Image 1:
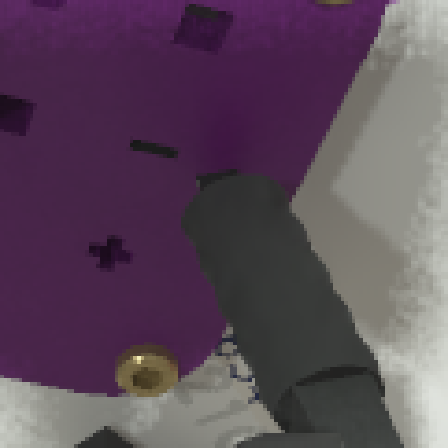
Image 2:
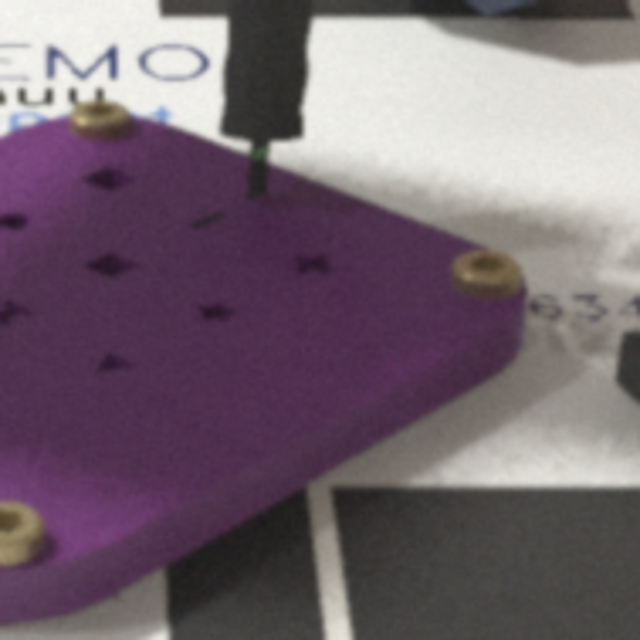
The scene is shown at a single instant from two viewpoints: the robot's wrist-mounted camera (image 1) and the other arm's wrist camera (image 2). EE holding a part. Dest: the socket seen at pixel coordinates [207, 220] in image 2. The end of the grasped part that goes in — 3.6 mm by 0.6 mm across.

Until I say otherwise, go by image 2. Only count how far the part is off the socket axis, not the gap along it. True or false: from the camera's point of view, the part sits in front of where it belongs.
False
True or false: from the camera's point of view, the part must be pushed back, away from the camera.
False
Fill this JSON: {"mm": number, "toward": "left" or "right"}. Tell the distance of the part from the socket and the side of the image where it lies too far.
{"mm": 4.2, "toward": "right"}
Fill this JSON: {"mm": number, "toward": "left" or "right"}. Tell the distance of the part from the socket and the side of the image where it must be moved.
{"mm": 4.2, "toward": "left"}
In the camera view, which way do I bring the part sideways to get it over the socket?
To the left
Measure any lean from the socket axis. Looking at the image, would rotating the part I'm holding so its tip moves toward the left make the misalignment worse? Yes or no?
Yes
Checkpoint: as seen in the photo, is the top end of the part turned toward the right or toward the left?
right
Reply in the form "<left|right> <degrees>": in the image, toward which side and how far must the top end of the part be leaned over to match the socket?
left 1.7
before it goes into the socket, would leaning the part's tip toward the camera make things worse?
yes
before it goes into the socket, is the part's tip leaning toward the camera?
yes
